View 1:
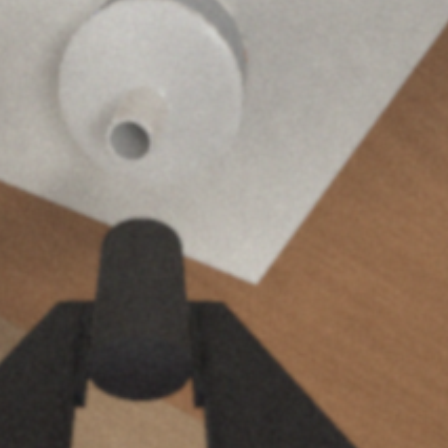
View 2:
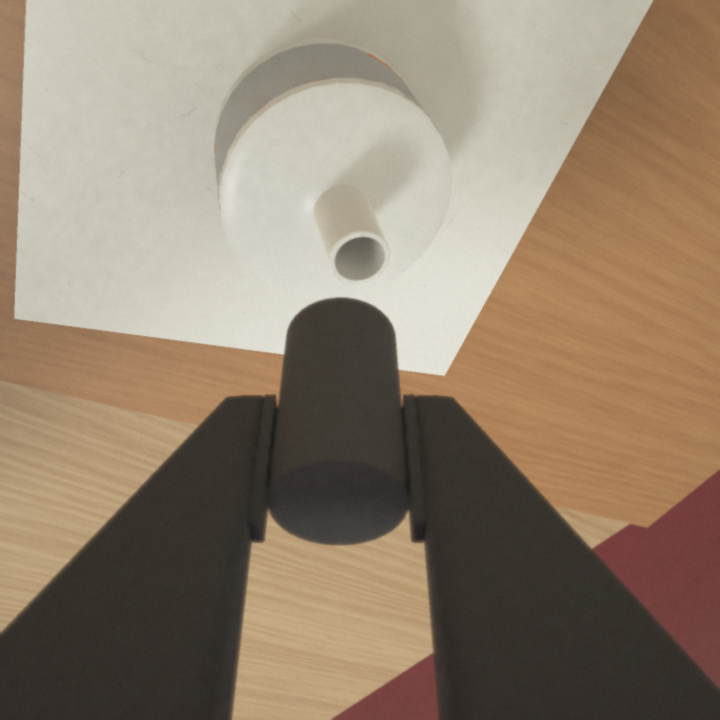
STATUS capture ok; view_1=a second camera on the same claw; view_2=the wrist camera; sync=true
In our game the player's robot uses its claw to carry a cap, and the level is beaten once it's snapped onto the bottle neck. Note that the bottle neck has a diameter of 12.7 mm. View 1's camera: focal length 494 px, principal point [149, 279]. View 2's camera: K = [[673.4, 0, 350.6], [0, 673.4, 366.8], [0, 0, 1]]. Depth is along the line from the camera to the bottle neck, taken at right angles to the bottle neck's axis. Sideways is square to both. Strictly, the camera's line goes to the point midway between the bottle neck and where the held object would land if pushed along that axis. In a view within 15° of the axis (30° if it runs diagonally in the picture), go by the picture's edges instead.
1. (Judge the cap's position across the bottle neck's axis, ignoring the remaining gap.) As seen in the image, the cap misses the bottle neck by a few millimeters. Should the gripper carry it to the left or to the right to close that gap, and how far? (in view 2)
To the right, 8 mm
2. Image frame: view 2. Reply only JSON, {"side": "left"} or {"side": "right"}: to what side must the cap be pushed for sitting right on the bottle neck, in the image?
{"side": "right"}
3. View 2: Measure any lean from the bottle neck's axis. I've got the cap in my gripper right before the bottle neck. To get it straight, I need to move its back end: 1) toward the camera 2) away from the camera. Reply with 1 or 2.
2
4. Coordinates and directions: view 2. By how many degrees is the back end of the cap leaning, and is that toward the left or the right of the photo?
11°, toward the left.
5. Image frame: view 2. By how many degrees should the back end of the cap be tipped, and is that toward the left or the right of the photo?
11°, toward the right.
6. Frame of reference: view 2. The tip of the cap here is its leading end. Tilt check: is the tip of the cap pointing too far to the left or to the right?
right
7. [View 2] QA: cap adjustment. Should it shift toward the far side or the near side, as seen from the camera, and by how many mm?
Far side, 10 mm
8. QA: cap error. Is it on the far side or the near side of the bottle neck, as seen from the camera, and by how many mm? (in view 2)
Near side, 10 mm
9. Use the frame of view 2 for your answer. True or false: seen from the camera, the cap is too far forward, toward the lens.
True
